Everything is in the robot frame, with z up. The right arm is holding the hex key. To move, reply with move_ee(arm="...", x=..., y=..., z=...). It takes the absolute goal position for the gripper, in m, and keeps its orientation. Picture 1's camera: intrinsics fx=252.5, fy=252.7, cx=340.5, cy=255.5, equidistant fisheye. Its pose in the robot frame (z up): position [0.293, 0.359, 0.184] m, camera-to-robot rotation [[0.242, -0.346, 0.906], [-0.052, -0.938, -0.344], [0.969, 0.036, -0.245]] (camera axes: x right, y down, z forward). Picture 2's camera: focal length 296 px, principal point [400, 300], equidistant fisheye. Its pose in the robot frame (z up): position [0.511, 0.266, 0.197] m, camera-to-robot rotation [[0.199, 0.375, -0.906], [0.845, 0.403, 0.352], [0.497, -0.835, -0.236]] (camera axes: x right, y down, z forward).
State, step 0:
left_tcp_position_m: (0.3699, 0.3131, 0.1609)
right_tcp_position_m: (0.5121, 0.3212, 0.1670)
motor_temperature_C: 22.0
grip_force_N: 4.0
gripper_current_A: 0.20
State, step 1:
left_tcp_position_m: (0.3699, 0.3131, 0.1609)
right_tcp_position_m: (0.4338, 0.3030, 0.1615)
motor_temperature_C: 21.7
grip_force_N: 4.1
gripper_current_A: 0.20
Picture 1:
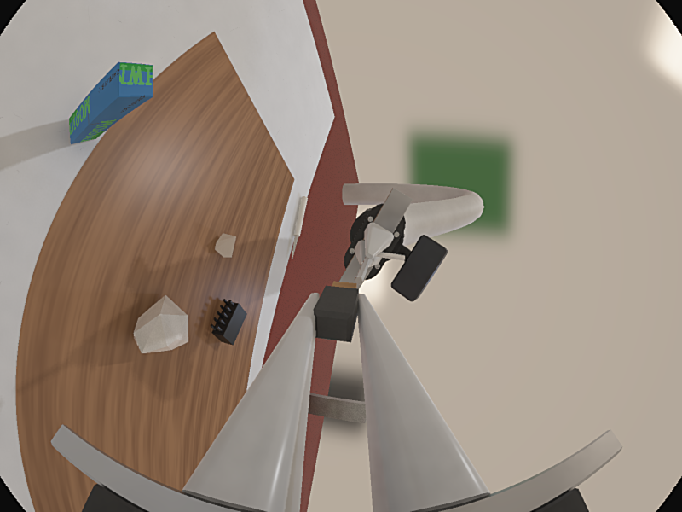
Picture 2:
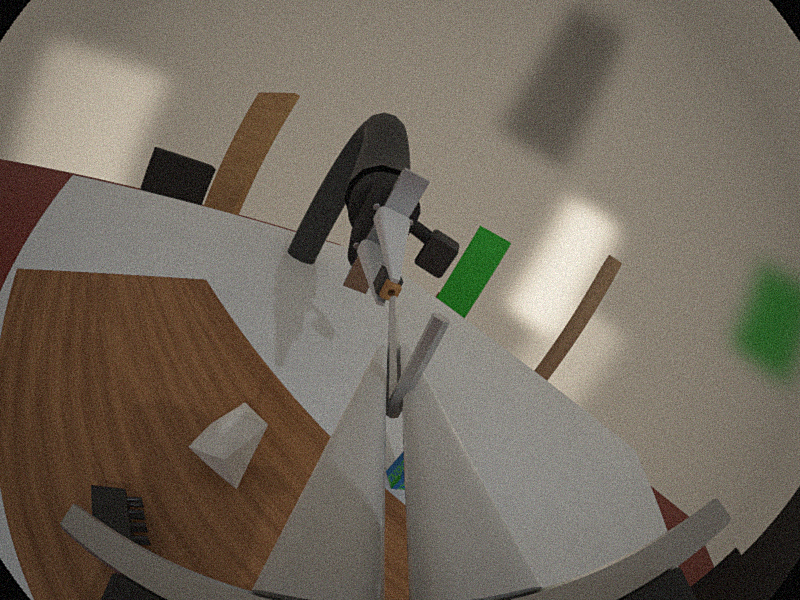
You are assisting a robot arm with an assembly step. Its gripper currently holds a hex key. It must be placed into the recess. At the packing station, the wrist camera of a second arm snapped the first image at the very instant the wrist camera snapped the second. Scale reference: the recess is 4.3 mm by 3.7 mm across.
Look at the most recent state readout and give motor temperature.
21.7 C

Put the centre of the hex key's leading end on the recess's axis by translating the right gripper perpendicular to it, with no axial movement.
move_ee(arm="right", x=0.4336, y=0.3064, z=0.1585)

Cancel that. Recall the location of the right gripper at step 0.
(0.5121, 0.3212, 0.1670)
